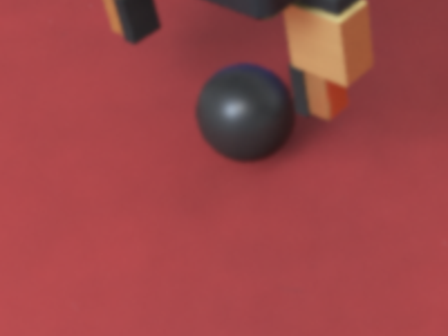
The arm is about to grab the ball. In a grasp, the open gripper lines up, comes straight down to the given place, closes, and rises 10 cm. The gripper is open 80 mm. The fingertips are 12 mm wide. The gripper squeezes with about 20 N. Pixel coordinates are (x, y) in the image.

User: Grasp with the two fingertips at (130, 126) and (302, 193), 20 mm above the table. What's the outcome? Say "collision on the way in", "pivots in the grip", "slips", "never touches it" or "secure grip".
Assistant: never touches it
